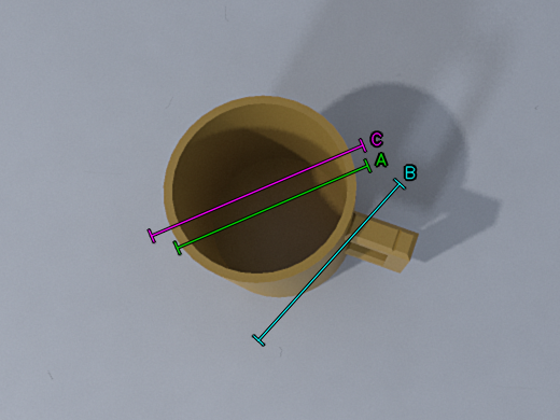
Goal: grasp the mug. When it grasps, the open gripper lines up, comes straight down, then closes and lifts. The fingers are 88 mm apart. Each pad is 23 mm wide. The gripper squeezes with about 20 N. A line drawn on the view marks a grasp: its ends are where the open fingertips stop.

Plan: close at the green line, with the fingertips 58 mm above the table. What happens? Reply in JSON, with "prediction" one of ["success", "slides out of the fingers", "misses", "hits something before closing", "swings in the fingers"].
{"prediction": "success"}
